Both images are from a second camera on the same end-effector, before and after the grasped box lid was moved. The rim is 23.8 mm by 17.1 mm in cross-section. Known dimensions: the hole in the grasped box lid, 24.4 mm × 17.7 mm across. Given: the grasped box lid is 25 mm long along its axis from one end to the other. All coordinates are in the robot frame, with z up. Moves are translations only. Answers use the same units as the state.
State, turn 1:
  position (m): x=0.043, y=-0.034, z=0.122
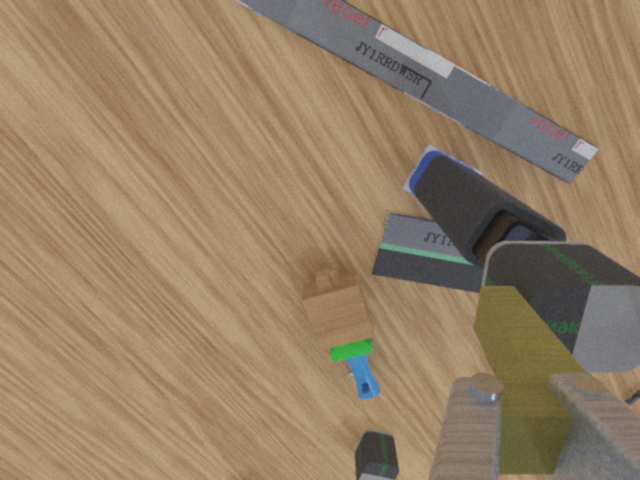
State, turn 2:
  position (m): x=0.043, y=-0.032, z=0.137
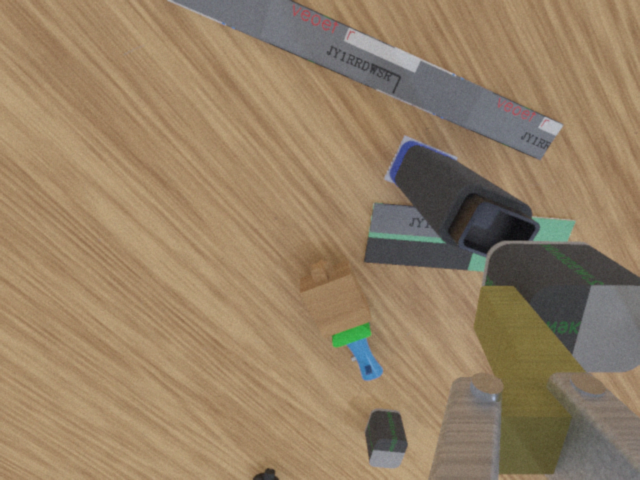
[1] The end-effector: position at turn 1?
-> x=0.043, y=-0.034, z=0.122
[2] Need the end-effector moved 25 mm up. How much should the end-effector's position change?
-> x=0.000, y=0.000, z=0.025
